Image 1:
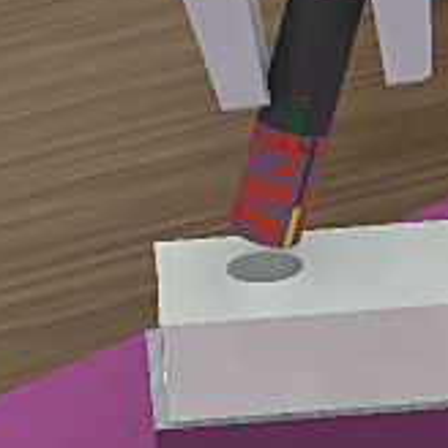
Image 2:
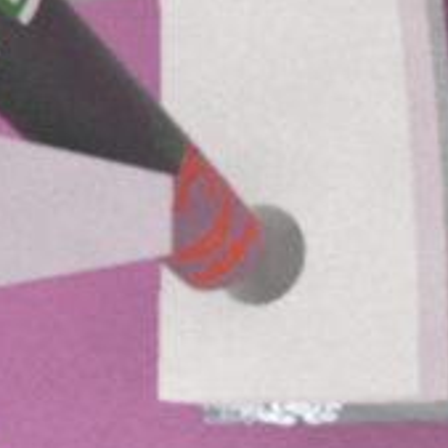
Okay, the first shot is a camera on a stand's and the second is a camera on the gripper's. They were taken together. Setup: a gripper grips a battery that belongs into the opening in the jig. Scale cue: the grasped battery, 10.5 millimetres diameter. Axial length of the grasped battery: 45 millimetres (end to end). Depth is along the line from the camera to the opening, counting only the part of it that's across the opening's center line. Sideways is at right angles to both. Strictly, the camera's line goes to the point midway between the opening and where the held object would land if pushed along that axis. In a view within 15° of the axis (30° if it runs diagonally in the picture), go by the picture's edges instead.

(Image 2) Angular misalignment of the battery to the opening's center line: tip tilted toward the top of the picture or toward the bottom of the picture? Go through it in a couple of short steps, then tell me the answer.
Tip at (218, 247)
30 mm back along its center line: (55, 82)
If it were straight, that would be at (51, 180)
The difference has a component of 94.5 px toward the top of the picture
At about 12.44 px/mm, that's 94.5 / 12.44 = 7.6 mm
Its back end leans asin(7.6 / 30) = 15° that way, so its tip points toward the bottom of the picture
Answer: Down
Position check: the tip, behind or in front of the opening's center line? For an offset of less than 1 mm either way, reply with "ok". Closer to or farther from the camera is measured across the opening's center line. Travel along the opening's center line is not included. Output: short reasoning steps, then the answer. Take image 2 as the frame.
Image 2: tip at (218, 247), opening at (258, 254)
Image 1: tip at (263, 234), opening at (264, 267)
Let g be the gap along the axis, d the offset away from image 2's camera, and s the offset downward in image 2
s ≈ 1.0 mm
In image 2 it looks 4.1 mm out along the axis: 0.43 g + 0.9 d - 0.01 s = 4.1
In image 1 it looks 4.6 mm out along the axis: 0.92 g + 0.37 d + 0.16 s = 4.6
Solving: g = 3.7 mm, d = 2.8 mm
Answer: Behind
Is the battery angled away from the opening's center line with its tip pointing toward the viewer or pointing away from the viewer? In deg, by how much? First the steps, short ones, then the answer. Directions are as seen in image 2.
Tip at (218, 247)
30 mm back along its center line: (55, 82)
If it were straight, that would be at (51, 180)
The difference has a component of 43.0 px away from the viewer
At about 9.56 px/mm, that's 43.0 / 9.56 = 4.5 mm
Its back end leans asin(4.5 / 30) = 9° that way, so its tip points toward the viewer
Answer: 9° toward
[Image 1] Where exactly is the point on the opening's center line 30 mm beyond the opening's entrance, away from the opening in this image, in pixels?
(253, 69)
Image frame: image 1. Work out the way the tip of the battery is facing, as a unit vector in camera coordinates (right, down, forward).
[-0.22, 0.89, 0.39]
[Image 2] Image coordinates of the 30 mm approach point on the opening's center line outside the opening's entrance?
(108, 189)
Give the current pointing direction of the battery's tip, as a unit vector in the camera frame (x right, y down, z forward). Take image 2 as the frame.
[0.60, 0.45, 0.66]
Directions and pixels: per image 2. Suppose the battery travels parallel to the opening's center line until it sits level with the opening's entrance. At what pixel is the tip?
(233, 254)
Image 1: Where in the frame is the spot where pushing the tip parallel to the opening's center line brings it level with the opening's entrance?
(265, 258)
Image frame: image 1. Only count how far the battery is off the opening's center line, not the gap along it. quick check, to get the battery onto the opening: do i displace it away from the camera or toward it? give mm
toward the camera, 2.9 mm
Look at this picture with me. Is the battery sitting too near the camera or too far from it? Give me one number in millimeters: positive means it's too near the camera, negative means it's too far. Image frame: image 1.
-2.9 mm
